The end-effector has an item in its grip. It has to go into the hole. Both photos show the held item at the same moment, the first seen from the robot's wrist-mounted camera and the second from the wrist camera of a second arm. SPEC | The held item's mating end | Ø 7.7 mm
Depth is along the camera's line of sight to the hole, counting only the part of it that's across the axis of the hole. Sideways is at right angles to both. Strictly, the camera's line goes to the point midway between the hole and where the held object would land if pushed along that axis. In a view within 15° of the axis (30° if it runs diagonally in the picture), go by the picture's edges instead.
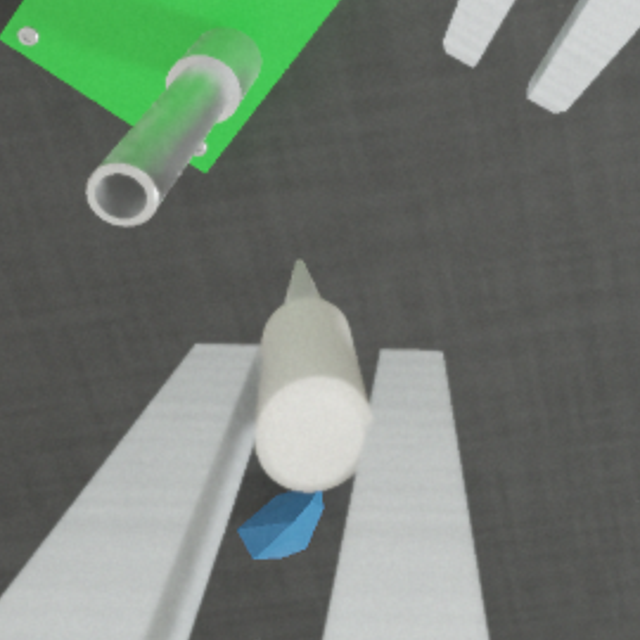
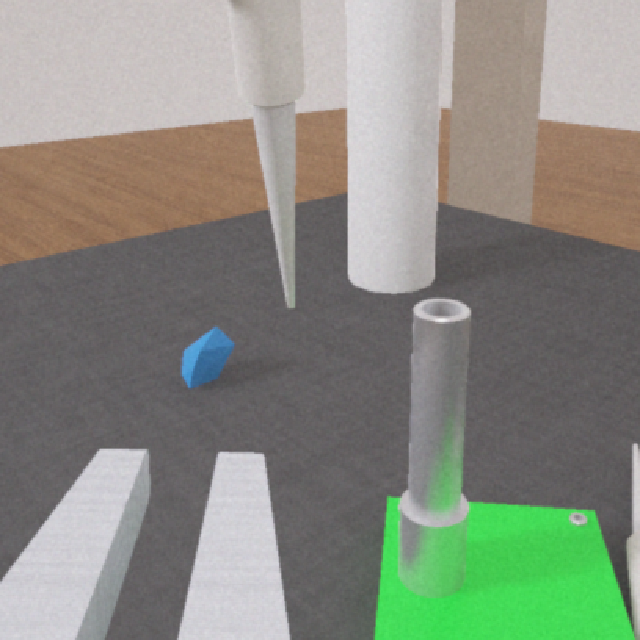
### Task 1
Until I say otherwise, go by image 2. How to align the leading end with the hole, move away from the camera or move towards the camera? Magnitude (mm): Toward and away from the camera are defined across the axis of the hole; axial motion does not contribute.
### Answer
Away, 7.5 mm

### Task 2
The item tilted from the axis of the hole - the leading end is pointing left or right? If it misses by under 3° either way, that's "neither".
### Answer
neither

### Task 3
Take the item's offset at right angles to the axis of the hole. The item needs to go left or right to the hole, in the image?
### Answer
Right

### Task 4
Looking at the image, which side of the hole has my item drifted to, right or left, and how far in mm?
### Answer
Left, 32.5 mm

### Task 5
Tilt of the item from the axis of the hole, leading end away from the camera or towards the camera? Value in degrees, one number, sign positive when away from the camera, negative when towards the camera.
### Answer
23

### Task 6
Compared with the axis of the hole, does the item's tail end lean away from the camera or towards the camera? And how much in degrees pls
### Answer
Towards, 23°
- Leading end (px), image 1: [299, 263]
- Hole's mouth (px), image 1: [121, 196]
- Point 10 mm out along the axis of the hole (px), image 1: [99, 224]
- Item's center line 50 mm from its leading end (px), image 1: [306, 337]
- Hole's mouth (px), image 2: [441, 308]
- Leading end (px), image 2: [291, 306]
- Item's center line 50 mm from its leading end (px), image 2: [272, 96]
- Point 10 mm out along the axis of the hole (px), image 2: [443, 266]
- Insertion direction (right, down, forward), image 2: [0.00, 0.95, 0.31]
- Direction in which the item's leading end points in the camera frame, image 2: [0.01, 0.75, 0.66]
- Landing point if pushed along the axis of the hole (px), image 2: [291, 321]
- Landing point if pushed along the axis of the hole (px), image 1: [303, 253]

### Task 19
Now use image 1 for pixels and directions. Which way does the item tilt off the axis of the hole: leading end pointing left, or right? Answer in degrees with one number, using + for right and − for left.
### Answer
-1

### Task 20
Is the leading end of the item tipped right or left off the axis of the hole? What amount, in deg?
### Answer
Left, 1°
